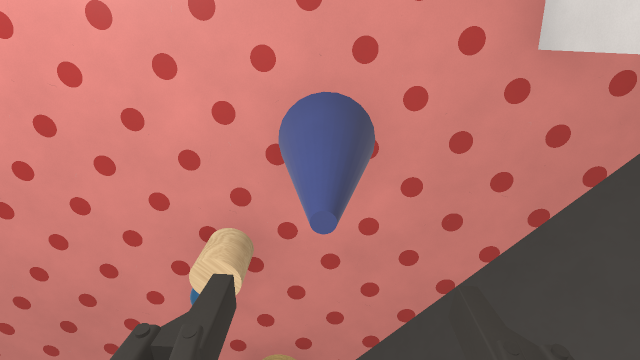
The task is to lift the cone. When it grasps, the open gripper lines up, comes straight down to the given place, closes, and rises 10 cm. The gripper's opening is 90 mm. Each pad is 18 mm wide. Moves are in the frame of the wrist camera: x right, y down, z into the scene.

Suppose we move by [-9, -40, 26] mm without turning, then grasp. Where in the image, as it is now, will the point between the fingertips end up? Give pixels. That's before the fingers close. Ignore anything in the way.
[320, 197]

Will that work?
Yes

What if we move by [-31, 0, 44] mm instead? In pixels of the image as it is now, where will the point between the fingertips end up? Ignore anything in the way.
[280, 267]

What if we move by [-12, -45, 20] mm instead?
[315, 188]

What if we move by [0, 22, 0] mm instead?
[342, 351]

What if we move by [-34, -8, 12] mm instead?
[265, 268]

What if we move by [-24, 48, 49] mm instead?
[294, 349]

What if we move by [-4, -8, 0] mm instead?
[333, 278]

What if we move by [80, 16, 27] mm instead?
[499, 307]

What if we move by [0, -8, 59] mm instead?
[335, 246]
